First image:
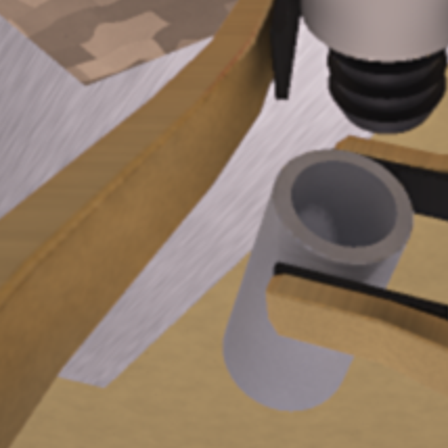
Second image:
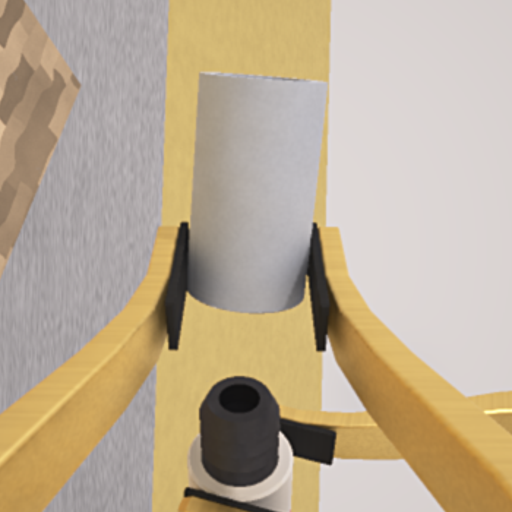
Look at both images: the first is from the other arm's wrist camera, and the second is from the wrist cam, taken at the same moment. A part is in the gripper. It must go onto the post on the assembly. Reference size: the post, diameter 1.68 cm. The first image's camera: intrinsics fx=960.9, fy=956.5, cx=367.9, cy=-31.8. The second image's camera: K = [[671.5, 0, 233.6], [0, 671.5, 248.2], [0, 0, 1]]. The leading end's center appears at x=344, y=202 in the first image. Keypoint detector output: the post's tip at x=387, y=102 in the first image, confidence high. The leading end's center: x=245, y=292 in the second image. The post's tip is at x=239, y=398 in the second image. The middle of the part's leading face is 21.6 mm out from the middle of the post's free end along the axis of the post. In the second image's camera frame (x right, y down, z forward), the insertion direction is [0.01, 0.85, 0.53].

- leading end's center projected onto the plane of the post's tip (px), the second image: x=245, y=375
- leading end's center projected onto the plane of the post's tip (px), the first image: x=340, y=98
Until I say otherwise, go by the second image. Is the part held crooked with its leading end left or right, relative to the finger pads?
left
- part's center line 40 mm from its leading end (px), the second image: x=263, y=79
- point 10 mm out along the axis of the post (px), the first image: x=387, y=152
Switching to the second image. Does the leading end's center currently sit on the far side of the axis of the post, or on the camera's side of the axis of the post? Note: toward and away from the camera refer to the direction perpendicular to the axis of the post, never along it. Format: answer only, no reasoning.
far side
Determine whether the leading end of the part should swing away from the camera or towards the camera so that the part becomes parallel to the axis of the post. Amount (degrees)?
away, 15.8°
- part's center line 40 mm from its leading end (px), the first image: x=286, y=349
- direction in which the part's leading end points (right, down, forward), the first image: [0.27, -0.79, -0.55]
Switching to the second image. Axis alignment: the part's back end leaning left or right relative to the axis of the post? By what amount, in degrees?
right, 4.9°
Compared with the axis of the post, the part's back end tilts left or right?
right
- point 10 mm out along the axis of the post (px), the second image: x=239, y=360
